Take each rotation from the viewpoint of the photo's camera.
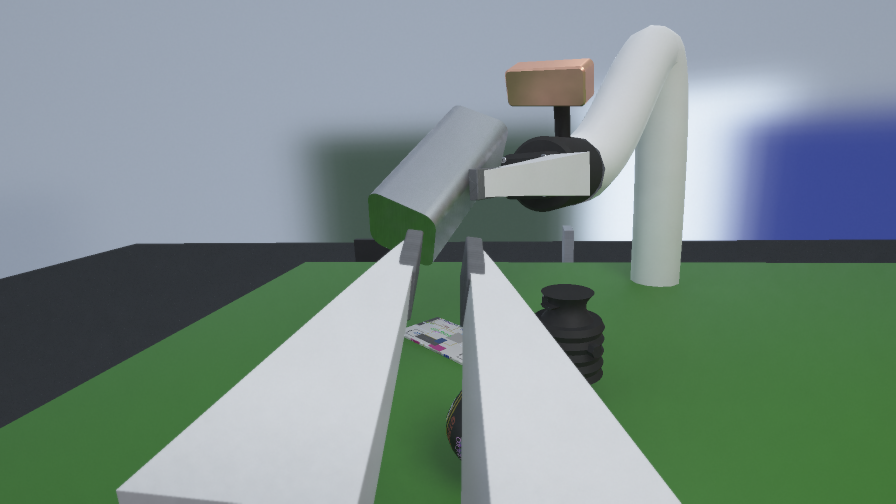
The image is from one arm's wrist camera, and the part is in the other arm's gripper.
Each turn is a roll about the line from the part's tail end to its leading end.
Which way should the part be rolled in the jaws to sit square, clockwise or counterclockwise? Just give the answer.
Counterclockwise
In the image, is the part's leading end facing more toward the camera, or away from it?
Toward
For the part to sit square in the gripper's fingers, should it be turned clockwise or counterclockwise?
Counterclockwise
